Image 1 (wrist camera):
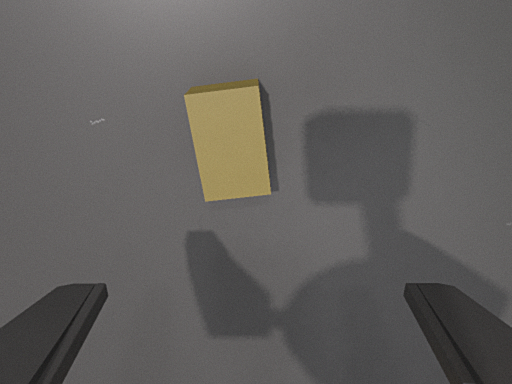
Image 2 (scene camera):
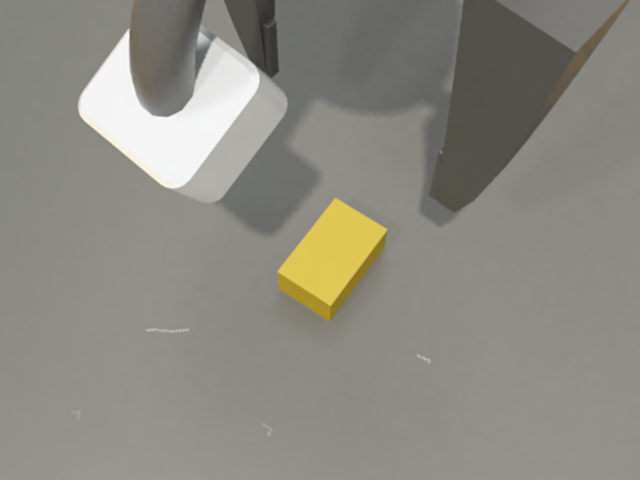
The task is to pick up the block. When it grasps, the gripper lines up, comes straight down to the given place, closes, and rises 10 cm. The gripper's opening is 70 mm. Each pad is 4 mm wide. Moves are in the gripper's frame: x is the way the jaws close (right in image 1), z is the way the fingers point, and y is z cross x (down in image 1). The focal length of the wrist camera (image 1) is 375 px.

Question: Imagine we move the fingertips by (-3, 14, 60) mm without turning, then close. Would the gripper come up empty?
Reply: Yes

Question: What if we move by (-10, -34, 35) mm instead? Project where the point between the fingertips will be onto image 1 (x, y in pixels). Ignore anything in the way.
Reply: (219, 110)

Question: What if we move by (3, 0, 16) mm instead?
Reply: (266, 251)

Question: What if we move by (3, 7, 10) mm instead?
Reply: (267, 283)

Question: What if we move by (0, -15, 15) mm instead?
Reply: (255, 202)
